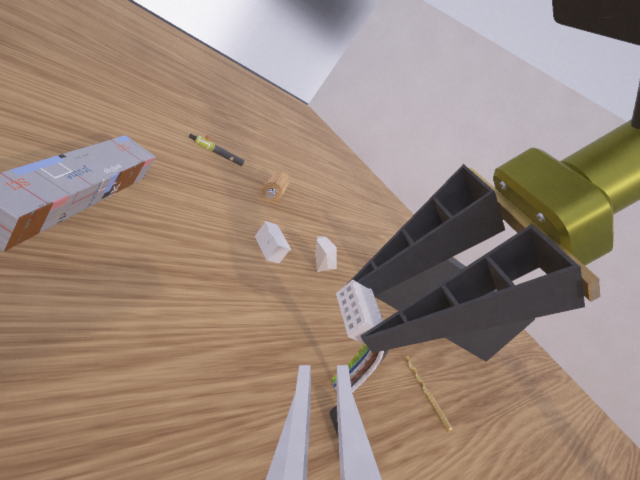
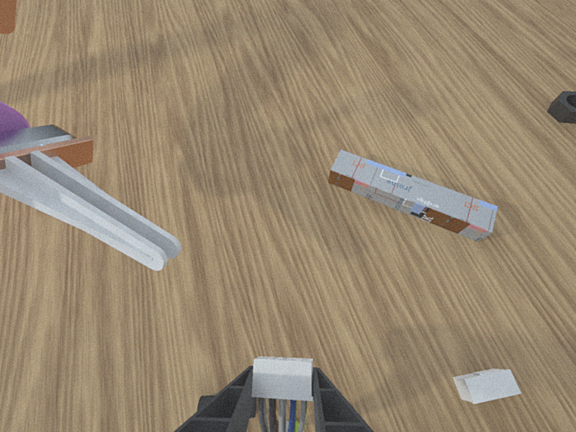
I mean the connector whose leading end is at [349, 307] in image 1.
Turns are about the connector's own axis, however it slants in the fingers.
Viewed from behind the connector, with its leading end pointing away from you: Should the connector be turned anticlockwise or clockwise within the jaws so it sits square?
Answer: Clockwise
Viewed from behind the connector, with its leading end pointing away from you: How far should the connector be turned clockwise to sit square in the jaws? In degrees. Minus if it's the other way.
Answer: 6.6
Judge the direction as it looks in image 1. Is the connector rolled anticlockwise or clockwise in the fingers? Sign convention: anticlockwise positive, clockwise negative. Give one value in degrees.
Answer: -6.6
